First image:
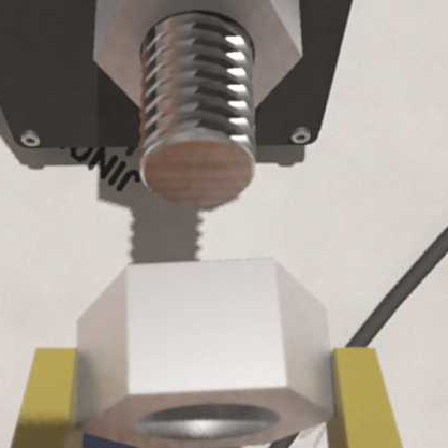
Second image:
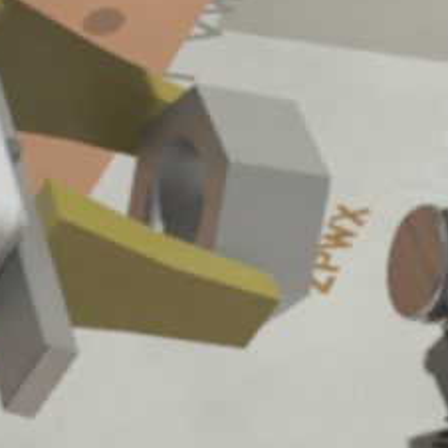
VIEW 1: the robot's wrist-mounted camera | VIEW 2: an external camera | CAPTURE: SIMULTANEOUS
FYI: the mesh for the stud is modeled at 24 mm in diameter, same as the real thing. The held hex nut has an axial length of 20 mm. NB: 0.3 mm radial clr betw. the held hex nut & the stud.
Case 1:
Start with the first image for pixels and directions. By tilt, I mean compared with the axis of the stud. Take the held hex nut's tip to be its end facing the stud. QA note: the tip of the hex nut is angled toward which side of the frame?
Left
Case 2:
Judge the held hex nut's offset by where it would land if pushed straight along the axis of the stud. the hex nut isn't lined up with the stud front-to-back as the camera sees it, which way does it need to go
back, away from the camera
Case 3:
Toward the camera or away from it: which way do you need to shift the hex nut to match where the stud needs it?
Away
